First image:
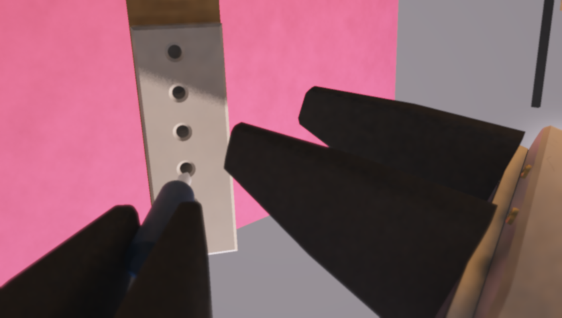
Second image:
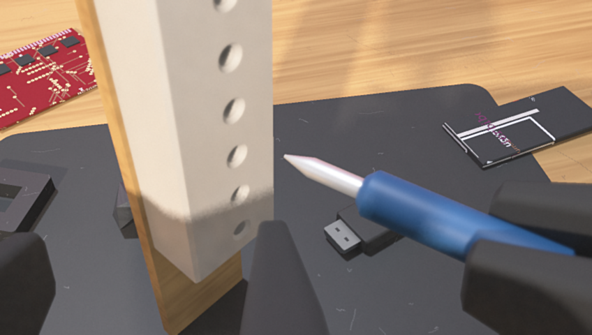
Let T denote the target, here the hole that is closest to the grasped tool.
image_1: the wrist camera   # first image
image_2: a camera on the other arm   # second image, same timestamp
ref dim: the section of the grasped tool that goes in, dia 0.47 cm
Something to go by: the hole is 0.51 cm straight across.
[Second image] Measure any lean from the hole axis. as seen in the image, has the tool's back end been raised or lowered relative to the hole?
it's been raised.

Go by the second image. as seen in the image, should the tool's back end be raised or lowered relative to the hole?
it should be lowered.

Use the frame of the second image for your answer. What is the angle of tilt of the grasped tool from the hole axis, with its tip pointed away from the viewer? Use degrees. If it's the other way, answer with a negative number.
-7

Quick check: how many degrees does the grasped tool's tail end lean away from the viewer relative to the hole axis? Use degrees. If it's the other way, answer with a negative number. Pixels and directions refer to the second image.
7

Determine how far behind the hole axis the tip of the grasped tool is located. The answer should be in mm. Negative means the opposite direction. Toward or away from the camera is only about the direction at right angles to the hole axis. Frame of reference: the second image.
3.1
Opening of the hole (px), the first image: (186, 169)
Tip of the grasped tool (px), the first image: (187, 173)
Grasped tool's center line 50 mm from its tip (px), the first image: (159, 236)
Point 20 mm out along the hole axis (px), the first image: (189, 186)
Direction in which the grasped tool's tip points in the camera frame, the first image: [-0.03, -0.31, 0.95]
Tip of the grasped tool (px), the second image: (284, 156)
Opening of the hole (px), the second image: (233, 110)
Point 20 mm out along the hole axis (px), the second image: (295, 150)
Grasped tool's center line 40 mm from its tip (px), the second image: (448, 227)
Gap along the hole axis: 16.6 mm
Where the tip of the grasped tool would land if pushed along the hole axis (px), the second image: (234, 123)
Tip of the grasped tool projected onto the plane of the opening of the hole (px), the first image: (185, 159)

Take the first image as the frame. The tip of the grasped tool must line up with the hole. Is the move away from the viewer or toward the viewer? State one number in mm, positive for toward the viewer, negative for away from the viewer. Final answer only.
-4.0

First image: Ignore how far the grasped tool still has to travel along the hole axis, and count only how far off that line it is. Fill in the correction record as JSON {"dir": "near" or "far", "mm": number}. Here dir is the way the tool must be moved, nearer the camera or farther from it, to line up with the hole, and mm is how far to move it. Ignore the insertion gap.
{"dir": "far", "mm": 4.0}

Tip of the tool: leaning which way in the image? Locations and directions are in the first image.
Right

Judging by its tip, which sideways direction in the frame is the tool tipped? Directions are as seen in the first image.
Right
